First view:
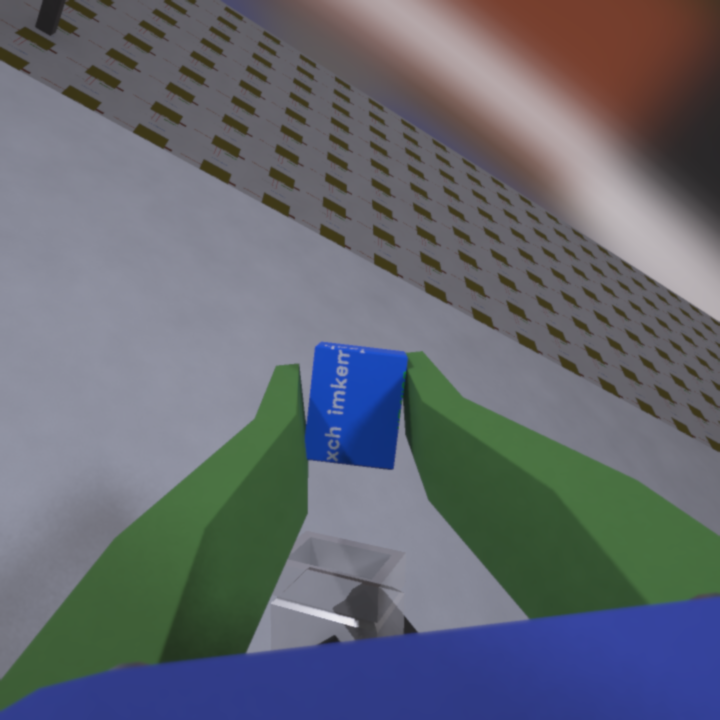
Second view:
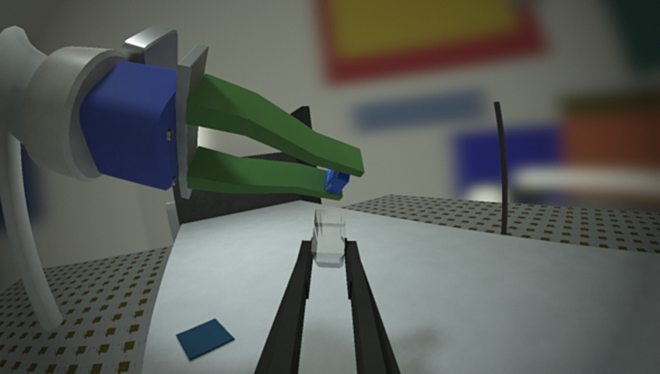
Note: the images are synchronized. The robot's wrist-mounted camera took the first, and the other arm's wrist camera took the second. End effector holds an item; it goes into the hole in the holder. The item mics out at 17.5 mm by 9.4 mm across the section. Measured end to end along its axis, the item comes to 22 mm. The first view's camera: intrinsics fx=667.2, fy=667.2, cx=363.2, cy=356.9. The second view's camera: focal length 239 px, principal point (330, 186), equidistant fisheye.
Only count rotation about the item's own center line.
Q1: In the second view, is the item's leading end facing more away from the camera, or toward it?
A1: Toward

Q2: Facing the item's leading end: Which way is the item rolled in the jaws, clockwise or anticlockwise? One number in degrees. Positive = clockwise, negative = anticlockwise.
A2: -5
